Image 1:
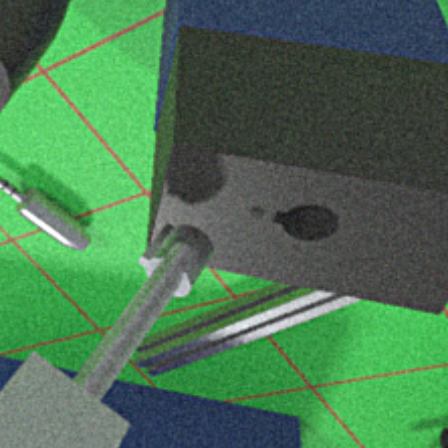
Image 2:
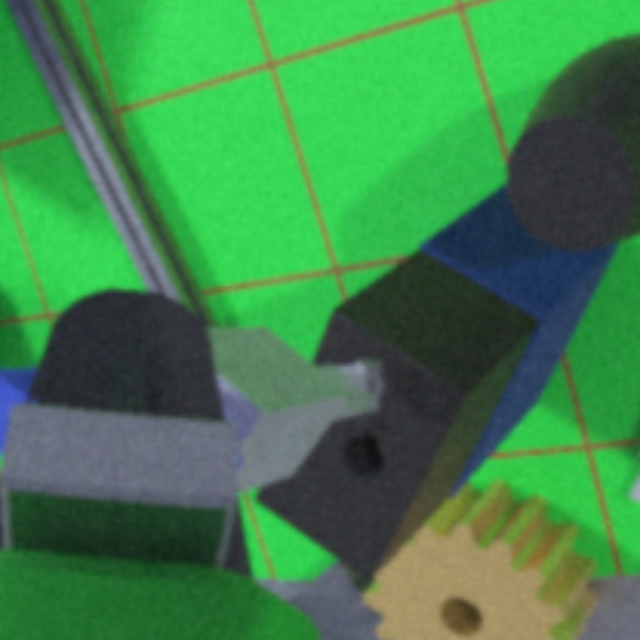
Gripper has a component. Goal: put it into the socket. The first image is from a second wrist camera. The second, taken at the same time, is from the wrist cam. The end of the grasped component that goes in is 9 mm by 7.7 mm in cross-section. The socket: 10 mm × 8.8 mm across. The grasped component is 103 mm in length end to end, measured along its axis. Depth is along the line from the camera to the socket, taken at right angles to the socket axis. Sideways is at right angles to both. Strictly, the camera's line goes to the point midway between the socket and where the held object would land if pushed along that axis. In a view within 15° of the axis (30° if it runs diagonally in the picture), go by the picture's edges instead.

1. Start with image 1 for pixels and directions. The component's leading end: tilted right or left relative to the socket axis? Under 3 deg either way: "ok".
right
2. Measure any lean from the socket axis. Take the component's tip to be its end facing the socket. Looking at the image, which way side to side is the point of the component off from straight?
Right
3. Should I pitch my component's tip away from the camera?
No.
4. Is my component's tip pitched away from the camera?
Yes.
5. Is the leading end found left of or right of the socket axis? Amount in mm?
left, 18.4 mm
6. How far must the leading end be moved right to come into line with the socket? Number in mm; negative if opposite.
18.4
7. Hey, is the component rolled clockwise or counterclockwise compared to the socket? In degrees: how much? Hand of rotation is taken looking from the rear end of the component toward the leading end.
clockwise, 5.4 deg
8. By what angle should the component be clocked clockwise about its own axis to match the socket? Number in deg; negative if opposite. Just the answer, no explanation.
-5.4
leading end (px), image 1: (192, 242)
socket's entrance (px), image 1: (310, 223)
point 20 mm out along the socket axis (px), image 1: (323, 325)
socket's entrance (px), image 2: (362, 457)
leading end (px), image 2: (362, 385)
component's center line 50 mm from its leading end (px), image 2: (247, 406)
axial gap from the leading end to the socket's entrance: 5.4 mm
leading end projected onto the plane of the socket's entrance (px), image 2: (377, 373)
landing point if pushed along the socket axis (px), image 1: (193, 218)
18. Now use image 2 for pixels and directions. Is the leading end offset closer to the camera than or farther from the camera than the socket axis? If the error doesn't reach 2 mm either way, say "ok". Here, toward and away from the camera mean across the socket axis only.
closer
